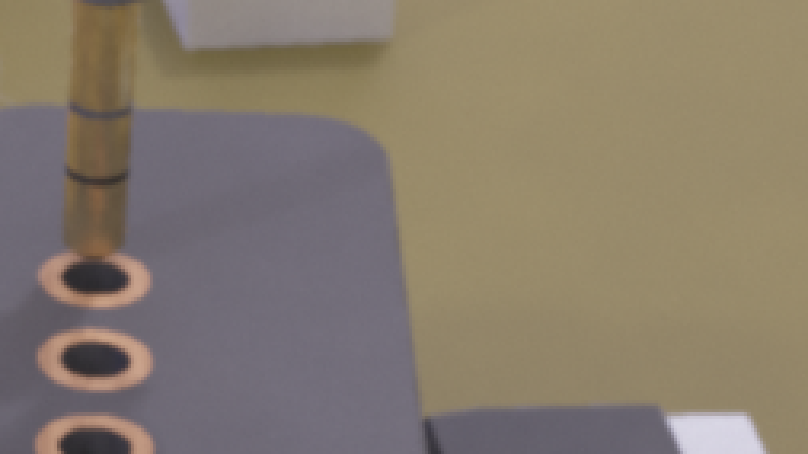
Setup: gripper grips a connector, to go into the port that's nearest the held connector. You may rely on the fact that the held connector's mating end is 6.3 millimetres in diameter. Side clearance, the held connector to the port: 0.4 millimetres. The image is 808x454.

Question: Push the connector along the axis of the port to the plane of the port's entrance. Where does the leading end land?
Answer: x=92, y=259

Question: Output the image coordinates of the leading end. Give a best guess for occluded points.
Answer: x=92, y=248

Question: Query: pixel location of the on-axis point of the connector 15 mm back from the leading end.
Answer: x=100, y=118

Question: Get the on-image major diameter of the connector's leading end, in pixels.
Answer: 44 px

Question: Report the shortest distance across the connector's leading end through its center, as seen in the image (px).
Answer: 22 px

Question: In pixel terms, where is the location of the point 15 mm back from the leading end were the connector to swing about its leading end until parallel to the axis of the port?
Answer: x=99, y=117

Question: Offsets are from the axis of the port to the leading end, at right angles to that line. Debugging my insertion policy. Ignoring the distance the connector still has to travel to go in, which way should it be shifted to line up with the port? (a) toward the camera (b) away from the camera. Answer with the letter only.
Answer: a

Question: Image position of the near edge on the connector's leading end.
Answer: x=92, y=259

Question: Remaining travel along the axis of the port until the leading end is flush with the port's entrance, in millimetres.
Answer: 1.3 mm

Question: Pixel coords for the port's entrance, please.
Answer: x=94, y=278

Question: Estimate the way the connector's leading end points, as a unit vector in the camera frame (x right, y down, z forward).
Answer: [0.01, 0.88, 0.48]
